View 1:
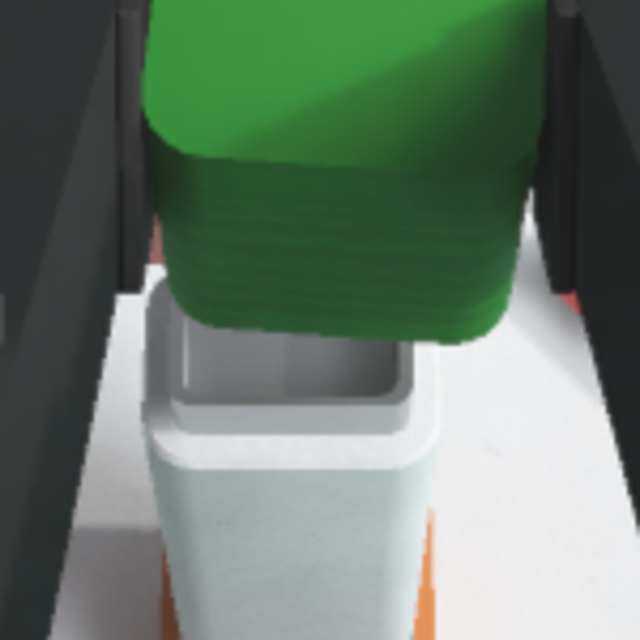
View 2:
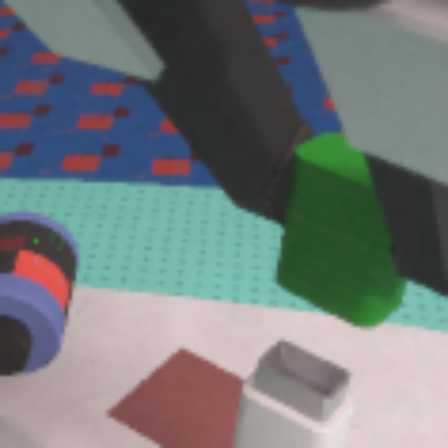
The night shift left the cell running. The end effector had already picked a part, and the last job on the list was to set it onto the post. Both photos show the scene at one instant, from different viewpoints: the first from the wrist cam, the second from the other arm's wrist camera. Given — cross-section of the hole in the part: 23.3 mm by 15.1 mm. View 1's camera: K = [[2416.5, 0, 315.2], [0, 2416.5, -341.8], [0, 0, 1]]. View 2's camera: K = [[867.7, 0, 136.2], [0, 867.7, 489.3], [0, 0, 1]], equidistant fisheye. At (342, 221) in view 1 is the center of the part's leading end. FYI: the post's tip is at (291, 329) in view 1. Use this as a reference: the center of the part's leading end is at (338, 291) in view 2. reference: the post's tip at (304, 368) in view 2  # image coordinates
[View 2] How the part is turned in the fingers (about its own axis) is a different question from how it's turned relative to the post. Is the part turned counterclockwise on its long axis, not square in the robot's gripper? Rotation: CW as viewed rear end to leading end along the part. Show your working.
Across its leading end, its midline runs from (289, 266) to (389, 317)
Square in the fingers, that would run from (287, 268) to (391, 315)
So it's rolled about 4° clockwise
Answer: no

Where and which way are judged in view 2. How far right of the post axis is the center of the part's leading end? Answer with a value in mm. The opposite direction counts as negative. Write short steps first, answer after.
Leading end at (338, 291), post at (304, 368)
Gap along the axis ≈ 26.4 mm
Pushed straight on, it lands at (318, 376)
Its miss has a component of 15.7 px right
Scale that way ≈ 3.94 px/mm
Offset = 15.7 / 3.94 = 4.0 mm
Answer: 4.0

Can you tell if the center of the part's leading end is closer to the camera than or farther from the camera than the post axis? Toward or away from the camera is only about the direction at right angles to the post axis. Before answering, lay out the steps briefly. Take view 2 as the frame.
View 2: leading end at (338, 291), post at (304, 368)
View 1: leading end at (342, 221), post at (291, 329)
Let g be the gap along the axis, d the offset away from view 2's camera, and s the offset to the right in view 2
s ≈ 4.0 mm
In view 2 it looks 19.5 mm out along the axis: 0.78 g + 0.62 d - 0.01 s = 19.5
In view 1 it looks 8.4 mm out along the axis: 0.34 g + 0.89 d + 0.3 s = 8.4
Solving: g = 26.7 mm, d = -2.1 mm
Answer: closer

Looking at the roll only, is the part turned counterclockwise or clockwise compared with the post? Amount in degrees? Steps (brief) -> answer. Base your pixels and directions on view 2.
Across its leading end, its midline runs from (289, 266) to (389, 317)
Matched to the post, that would run from (287, 268) to (391, 315)
So it's rolled about 4° clockwise
Answer: clockwise, 4°

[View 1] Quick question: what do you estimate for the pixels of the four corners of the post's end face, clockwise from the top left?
(172, 256), (410, 256), (414, 405), (166, 405)

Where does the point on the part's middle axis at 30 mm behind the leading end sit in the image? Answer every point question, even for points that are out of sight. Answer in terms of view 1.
(346, 58)

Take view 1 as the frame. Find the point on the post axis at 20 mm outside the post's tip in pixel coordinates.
(289, 246)

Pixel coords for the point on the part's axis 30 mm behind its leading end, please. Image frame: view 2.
(362, 177)

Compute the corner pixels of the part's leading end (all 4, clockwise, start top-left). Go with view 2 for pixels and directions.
(266, 282), (310, 252), (408, 300), (368, 335)

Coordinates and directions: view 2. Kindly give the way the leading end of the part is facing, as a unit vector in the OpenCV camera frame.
[-0.04, 0.67, 0.74]

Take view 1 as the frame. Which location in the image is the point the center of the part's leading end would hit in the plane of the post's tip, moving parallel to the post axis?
(339, 334)

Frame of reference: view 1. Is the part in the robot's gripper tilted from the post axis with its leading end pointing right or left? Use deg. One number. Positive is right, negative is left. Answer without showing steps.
0

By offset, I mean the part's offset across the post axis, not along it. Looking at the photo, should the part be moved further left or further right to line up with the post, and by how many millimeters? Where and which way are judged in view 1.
Further left, 4.4 mm
